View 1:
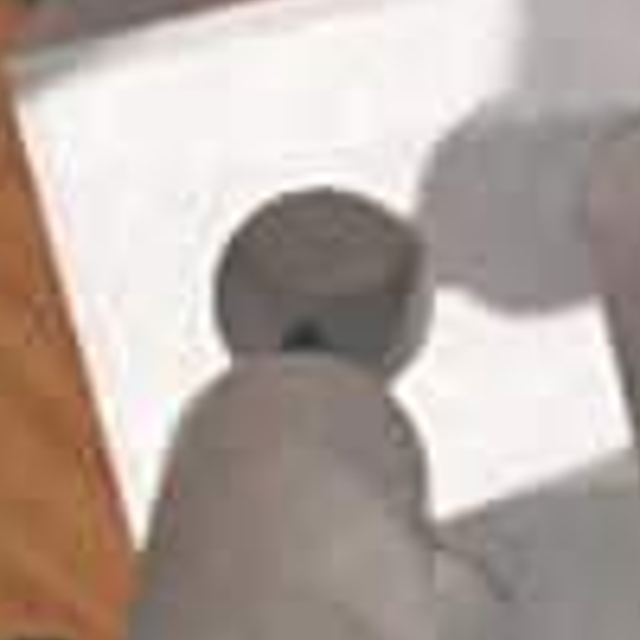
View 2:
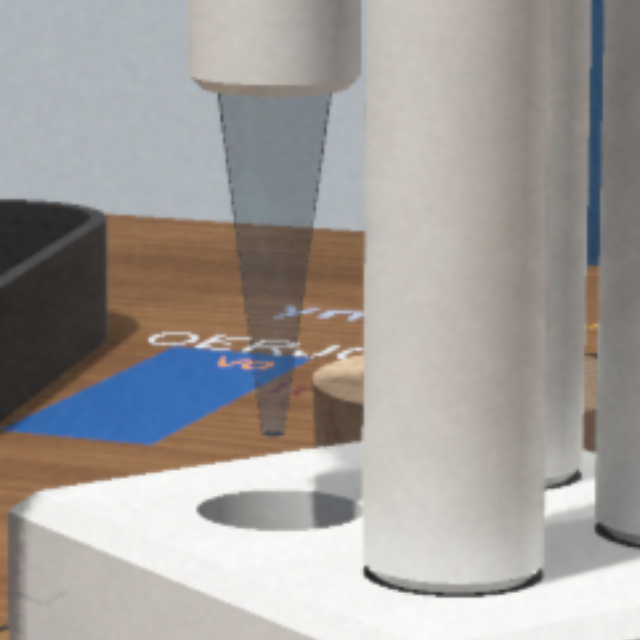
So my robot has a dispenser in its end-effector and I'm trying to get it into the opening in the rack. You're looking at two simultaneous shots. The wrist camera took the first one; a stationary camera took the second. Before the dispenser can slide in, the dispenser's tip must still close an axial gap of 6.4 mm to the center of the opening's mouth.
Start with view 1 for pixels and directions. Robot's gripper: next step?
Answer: It's lined up and straight, so guide it straight in.
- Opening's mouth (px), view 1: [323, 298]
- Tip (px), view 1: [307, 333]
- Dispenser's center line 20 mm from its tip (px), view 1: [299, 433]
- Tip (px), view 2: [272, 433]
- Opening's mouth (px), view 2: [280, 509]
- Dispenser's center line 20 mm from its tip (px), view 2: [274, 184]
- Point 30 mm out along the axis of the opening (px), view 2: [281, 137]
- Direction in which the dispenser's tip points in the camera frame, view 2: [0.00, 0.99, 0.16]
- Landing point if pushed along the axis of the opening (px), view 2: [272, 512]
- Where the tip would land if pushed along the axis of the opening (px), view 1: [309, 306]
